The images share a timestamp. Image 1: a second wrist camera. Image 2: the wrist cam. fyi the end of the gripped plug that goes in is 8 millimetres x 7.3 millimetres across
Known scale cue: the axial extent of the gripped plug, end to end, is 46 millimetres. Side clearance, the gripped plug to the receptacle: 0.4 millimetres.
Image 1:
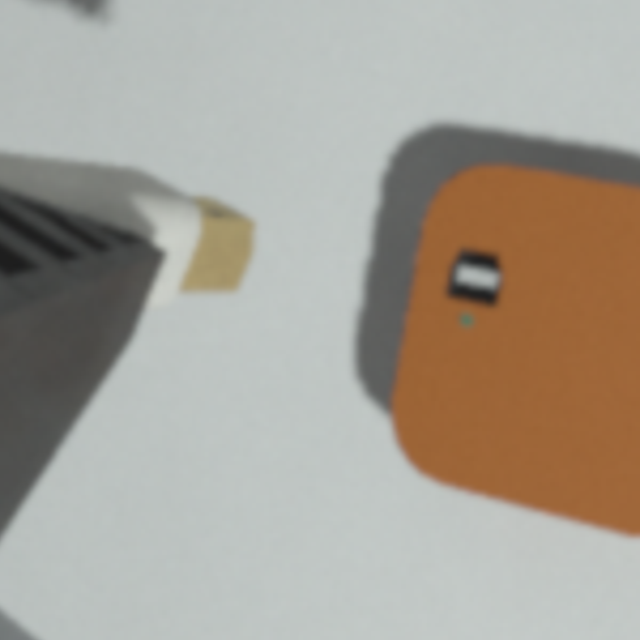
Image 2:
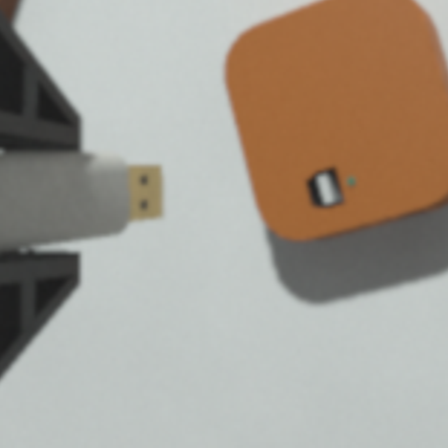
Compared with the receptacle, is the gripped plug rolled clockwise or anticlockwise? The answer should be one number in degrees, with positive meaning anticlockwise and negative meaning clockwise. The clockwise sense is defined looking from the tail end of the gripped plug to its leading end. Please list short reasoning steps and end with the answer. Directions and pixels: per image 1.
Across its leading end, its midline runs from (209, 274) to (235, 209)
Matched to the receptacle, that would run from (216, 278) to (228, 206)
So it's rolled about 16° clockwise
Answer: -16
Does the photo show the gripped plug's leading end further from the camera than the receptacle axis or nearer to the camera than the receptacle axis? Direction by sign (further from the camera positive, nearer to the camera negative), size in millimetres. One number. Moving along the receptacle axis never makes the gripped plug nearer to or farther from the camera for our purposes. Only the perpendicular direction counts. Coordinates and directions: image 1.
-0.1
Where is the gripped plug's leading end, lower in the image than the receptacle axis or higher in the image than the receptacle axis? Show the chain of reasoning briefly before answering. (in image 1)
Leading end at (222, 242), receptacle at (475, 277)
Gap along the axis ≈ 72.3 mm
Pushed straight in, it lands at (476, 254)
Its miss has a component of 22.1 px toward the top of the picture
Scale that way ≈ 6.5 px/mm
Offset = 22.1 / 6.5 = 3.4 mm
Answer: Higher
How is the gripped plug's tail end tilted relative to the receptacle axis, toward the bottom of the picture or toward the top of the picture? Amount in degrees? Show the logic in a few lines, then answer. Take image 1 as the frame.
Leading end at (222, 242)
10 mm back along its center line: (161, 239)
If it were straight, that would be at (164, 239)
The difference has a component of 0.5 px toward the top of the picture
At about 10.67 px/mm, that's 0.5 / 10.67 = 0.0 mm
Its tail end leans asin(0.0 / 10) = 0° that way
Answer: 0 deg
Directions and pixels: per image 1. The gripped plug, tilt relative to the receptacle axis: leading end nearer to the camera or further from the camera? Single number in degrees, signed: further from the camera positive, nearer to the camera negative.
-3
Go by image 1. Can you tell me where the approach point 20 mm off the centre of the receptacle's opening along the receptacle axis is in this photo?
(424, 276)
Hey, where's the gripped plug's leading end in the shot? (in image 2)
(142, 191)
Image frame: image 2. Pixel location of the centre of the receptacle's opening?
(324, 189)
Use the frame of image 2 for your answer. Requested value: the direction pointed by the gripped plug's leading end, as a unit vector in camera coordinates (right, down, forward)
[0.46, -0.07, 0.89]
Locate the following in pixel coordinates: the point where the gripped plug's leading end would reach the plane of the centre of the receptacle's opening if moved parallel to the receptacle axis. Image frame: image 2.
(311, 195)
